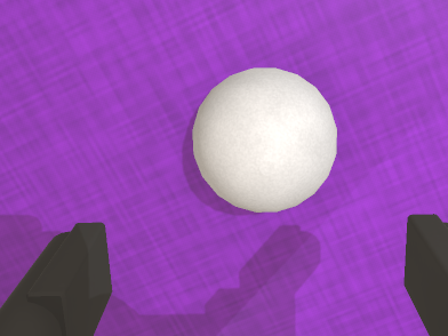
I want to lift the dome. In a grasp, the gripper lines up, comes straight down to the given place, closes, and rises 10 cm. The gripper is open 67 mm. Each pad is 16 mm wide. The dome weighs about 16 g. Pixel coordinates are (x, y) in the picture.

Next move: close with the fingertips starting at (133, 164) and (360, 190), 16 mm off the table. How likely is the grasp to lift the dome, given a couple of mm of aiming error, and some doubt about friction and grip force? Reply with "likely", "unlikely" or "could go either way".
unlikely
